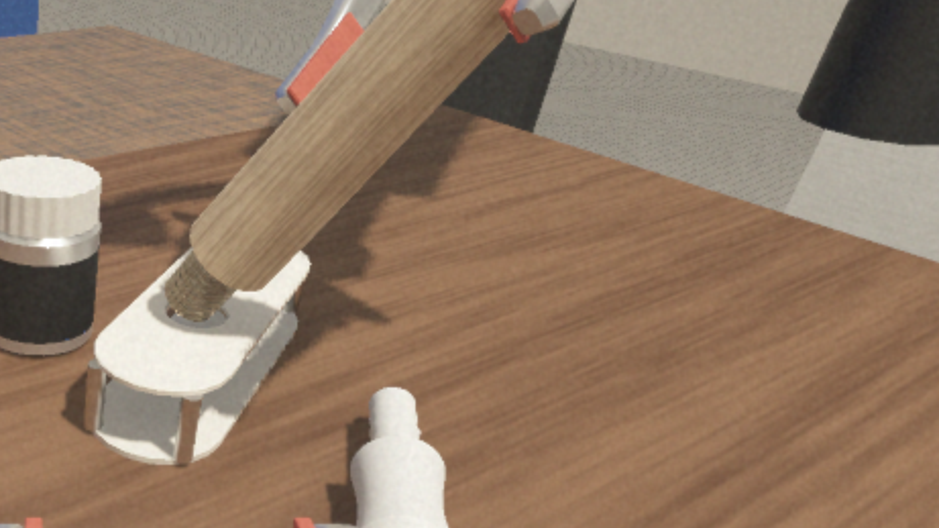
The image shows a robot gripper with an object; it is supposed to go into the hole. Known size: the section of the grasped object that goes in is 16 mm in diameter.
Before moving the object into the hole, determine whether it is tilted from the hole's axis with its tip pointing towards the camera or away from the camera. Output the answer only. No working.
away

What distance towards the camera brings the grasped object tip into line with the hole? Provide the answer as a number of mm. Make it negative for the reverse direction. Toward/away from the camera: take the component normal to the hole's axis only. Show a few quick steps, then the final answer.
Tip at (187, 299), hole at (196, 312)
Gap along the axis ≈ 3.9 mm
Pushed straight in, it lands at (186, 312)
Its miss has a component of 1.4 px towards the camera
Scale that way ≈ 1.7 px/mm
Offset = 1.4 / 1.7 = 0.8 mm
=> -0.8

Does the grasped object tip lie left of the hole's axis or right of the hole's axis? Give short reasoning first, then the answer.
Tip at (187, 299), hole at (196, 312)
Gap along the axis ≈ 3.9 mm
Pushed straight in, it lands at (186, 312)
Its miss has a component of 10.3 px left
Scale that way ≈ 3.65 px/mm
Offset = 10.3 / 3.65 = 2.8 mm
=> left

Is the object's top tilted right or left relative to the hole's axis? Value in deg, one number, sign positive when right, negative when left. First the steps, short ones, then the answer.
Tip at (187, 299)
50 mm back along its center line: (301, 176)
If it were straight, that would be at (212, 120)
The difference has a component of 94.3 px right
At about 4.26 px/mm, that's 94.3 / 4.26 = 22.1 mm
Its top leans asin(22.1 / 50) = 26° that way, so its tip points left
=> 26

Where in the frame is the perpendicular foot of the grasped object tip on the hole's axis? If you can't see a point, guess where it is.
(198, 299)
